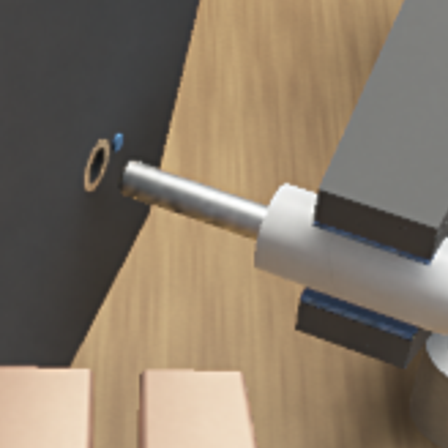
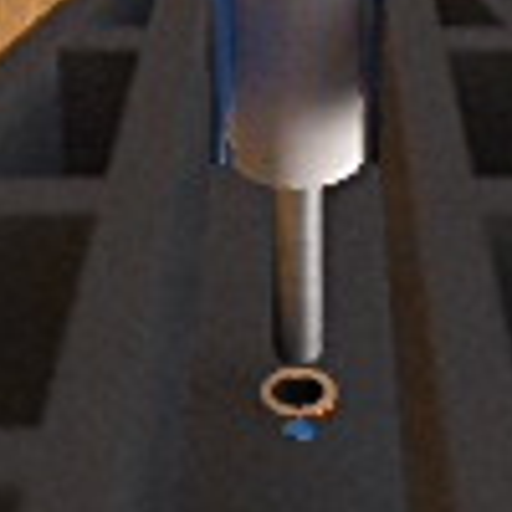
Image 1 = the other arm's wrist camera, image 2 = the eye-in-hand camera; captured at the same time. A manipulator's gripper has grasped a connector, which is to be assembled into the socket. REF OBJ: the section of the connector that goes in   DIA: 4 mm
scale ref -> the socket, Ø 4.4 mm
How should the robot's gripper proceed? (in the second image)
It's lined up and straight, so guide it straight in.
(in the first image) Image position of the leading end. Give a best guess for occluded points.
(124, 176)
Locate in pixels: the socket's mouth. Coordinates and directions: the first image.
(96, 165)
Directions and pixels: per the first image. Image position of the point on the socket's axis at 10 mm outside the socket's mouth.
(176, 192)
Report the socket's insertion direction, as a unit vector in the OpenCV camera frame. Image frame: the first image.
[-0.89, -0.34, 0.29]
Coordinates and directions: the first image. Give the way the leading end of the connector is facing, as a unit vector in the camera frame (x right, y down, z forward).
[-0.89, -0.34, 0.29]
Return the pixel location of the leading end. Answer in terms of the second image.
(297, 354)
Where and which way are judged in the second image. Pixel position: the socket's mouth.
(298, 391)
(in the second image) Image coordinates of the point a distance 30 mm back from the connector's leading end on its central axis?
(296, 10)
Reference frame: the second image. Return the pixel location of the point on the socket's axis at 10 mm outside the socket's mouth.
(298, 286)
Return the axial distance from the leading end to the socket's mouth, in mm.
3.5 mm
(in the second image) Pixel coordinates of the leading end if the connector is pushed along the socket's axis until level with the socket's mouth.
(297, 391)
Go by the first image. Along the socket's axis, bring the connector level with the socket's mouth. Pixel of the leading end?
(96, 166)
